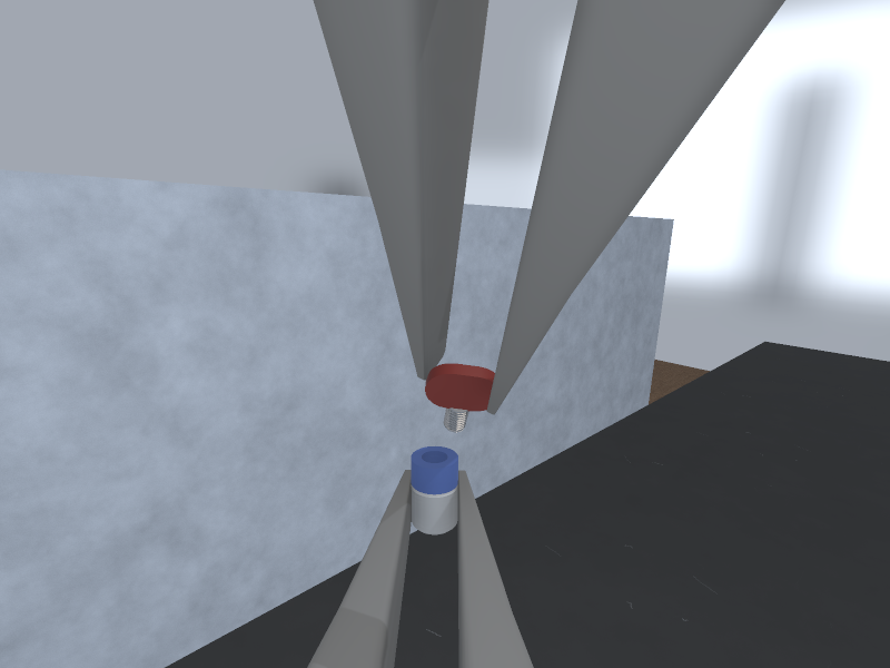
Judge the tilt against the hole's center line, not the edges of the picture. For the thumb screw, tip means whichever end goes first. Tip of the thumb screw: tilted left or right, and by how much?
Left by 7.4°
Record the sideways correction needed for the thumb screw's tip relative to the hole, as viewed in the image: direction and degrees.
Right, 7.4°
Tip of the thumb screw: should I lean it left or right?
Right.
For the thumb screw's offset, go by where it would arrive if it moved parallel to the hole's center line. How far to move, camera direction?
14.5 mm toward the camera.
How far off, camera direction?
14.5 mm too far from the camera.
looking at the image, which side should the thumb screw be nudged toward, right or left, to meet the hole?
left
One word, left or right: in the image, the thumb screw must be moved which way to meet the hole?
left
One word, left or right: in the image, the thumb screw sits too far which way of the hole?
right
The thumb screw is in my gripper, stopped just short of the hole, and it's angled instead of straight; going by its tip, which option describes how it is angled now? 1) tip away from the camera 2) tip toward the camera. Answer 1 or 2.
1
